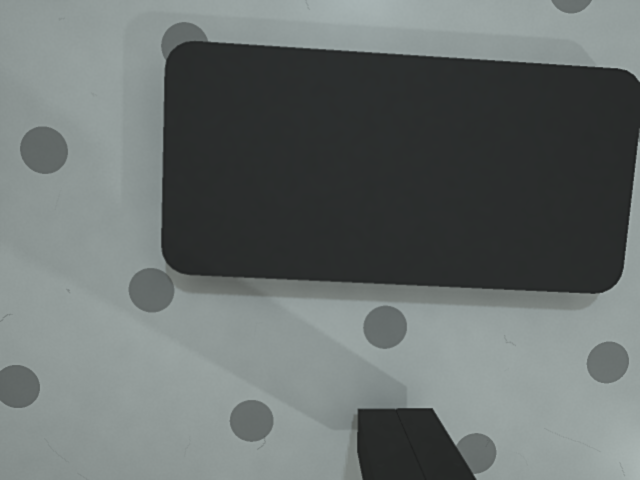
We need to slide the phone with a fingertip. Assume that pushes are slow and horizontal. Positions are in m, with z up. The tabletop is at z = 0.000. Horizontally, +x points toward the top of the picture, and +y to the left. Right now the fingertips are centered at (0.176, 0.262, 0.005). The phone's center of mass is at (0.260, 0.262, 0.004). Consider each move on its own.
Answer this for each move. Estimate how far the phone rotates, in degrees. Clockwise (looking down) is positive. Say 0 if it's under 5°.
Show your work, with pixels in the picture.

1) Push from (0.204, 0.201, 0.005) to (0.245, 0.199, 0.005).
Center of mass: (399, 173)
Path: (581, 344) to (594, 222)
Looking along the push, its line passes 0.064 m right of the center of mass.
Pushing on the right turns it counterclockwise.
Answer: -16

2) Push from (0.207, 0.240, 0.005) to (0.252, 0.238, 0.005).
Center of mass: (399, 173)
Path: (463, 337) to (474, 199)
Looking along the push, its line passes 0.024 m right of the center of mass.
Pushing on the right turns it counterclockwise.
Answer: -18
